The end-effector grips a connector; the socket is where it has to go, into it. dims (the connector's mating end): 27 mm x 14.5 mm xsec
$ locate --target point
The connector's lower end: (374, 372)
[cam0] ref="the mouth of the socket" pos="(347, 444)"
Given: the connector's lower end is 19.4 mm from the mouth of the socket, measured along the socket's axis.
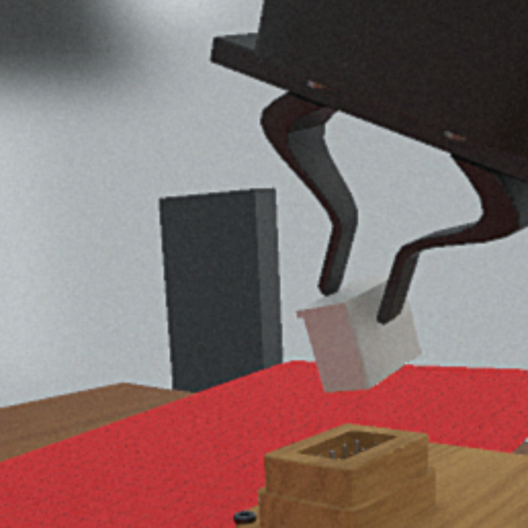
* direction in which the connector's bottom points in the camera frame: [0.30, 0.92, 0.26]
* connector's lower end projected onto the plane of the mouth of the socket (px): (375, 445)
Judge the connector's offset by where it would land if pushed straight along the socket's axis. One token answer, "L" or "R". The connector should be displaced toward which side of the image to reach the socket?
L
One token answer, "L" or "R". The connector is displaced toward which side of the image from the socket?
R
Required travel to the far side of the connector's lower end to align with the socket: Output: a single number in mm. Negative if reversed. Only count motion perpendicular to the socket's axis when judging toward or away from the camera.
+2.0
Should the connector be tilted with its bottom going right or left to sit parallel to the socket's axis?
left
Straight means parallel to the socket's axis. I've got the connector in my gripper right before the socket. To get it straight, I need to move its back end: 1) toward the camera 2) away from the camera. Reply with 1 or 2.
2
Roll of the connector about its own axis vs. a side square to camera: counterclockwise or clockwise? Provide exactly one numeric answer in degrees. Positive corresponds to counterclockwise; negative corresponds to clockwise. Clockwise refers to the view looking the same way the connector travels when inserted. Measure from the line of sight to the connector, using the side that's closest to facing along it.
-36
